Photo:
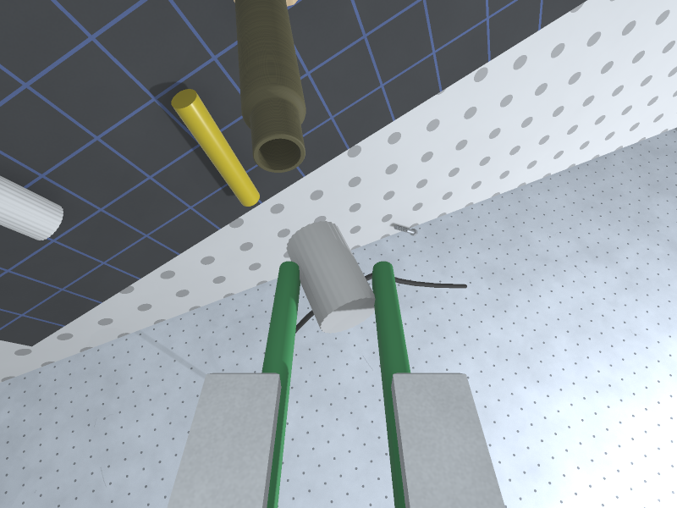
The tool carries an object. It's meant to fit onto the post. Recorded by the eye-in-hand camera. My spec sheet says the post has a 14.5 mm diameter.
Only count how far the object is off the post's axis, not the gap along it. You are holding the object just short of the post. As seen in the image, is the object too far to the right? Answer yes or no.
Yes
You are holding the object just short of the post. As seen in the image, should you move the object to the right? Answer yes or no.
No
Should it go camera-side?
Yes.
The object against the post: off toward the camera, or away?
away
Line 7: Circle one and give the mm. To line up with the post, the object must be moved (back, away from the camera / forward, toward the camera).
Forward, toward the camera, 38 mm
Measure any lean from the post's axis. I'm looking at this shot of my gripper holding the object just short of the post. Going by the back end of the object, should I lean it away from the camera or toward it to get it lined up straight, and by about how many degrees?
Away from the camera, 2°
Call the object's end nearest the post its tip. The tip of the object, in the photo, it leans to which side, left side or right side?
left
